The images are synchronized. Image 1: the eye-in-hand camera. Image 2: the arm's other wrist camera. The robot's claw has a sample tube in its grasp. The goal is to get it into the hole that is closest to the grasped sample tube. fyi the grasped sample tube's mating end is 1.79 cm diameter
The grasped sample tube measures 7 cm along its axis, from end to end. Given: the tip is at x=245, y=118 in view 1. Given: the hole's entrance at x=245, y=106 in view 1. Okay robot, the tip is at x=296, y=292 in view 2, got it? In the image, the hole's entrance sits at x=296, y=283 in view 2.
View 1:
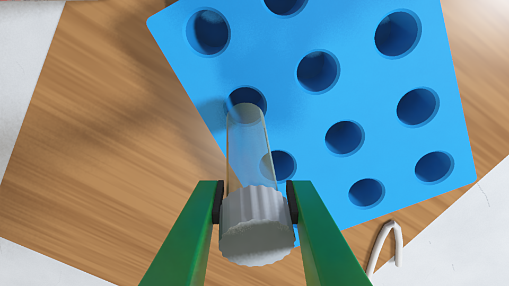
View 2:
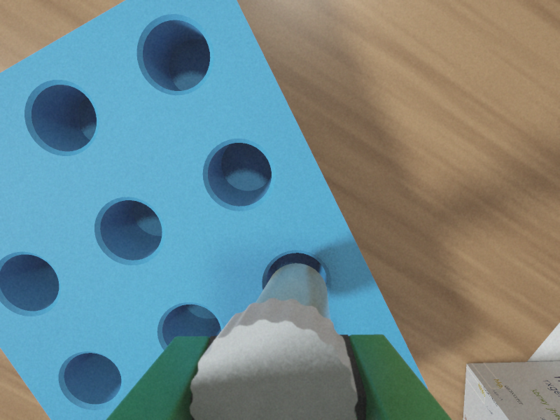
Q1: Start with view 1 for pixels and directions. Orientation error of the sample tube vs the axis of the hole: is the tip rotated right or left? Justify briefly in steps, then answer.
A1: Tip at x=245, y=118
50 mm back along its center line: x=252, y=193
If it were straight, that would be at x=240, y=170
The difference has a component of 14.0 px right
At about 2.99 px/mm, that's 14.0 / 2.99 = 4.7 mm
Its back end leans asin(4.7 / 50) = 5° that way, so its tip points left
Answer: Left

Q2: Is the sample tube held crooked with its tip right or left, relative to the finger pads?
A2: Left

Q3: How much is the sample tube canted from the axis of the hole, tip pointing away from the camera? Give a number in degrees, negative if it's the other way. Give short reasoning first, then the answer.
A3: If it were straight, the sample tube would be seen about 20° from end-on
It's seen about 31° from end-on
Its back end leans 31 - 20 = 11° away from the camera, so its tip points towards the camera
Answer: -11

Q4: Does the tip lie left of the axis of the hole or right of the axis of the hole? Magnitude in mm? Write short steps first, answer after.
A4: Tip at x=245, y=118, hole at x=245, y=106
Gap along the axis ≈ 12.1 mm
Pushed straight in, it lands at x=245, y=110
Its miss has a component of 0.9 px right
Scale that way ≈ 1.95 px/mm
Offset = 0.9 / 1.95 = 0.5 mm
Answer: Right, 0.5 mm

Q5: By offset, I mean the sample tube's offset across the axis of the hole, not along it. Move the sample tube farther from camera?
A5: No

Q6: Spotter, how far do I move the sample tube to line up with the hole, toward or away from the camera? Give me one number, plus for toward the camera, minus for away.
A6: +1.8 mm
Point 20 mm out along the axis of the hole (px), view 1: x=243, y=120
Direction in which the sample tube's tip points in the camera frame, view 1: [-0.08, -0.58, 0.81]
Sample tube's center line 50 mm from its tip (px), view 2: x=284, y=350
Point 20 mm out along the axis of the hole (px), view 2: x=298, y=310
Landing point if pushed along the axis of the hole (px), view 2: x=295, y=278
